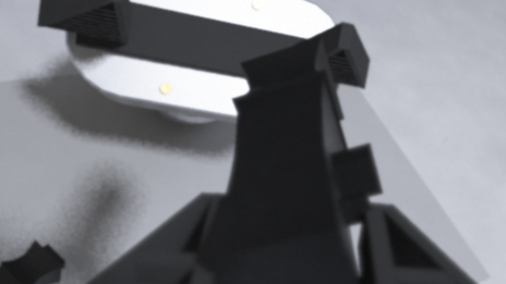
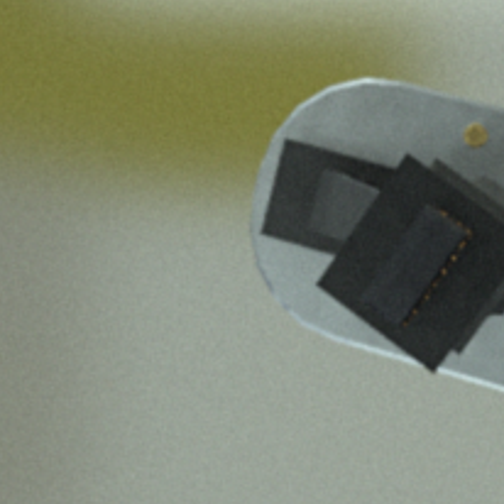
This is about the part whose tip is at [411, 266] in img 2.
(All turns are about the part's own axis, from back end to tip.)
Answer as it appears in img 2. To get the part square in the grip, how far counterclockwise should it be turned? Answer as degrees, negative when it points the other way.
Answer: 21
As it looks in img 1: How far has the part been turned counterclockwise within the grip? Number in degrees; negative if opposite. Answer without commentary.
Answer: 21
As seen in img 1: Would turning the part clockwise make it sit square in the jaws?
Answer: Yes
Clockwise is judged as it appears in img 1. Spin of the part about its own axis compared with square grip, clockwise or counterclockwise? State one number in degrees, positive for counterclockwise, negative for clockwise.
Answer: 21
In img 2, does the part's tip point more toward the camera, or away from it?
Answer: Toward
